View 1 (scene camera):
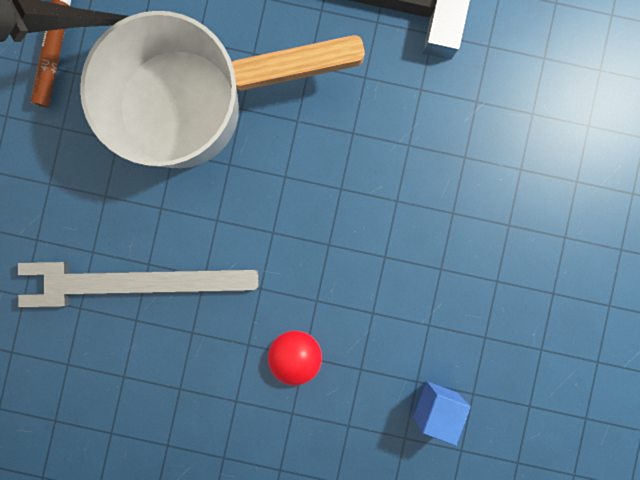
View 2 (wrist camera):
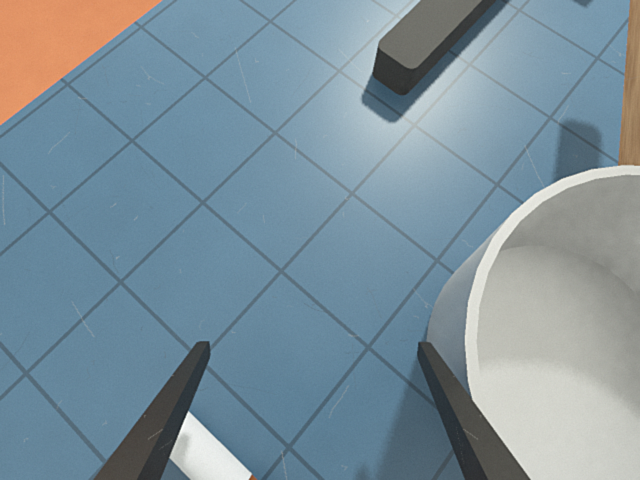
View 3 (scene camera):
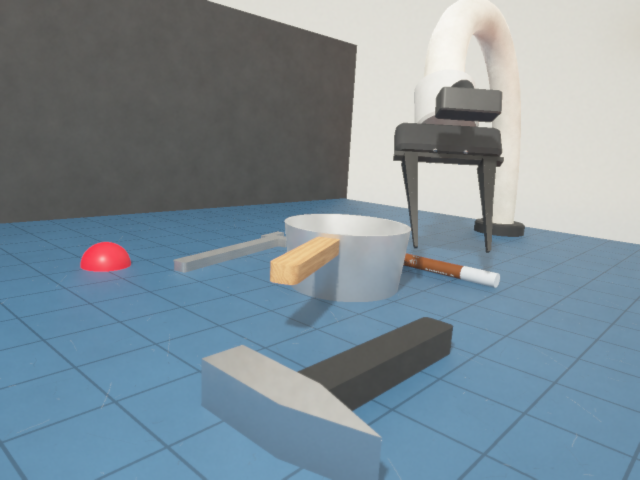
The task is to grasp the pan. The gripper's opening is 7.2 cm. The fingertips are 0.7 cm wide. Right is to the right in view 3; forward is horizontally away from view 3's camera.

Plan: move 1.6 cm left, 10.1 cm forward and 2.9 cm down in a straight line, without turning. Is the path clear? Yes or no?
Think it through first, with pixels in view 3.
Path of the gripper's tip: [452, 249] to [415, 253]
Height above the table: 4.7 cm to 1.8 cm
Nothing is in the way.
Answer: Yes
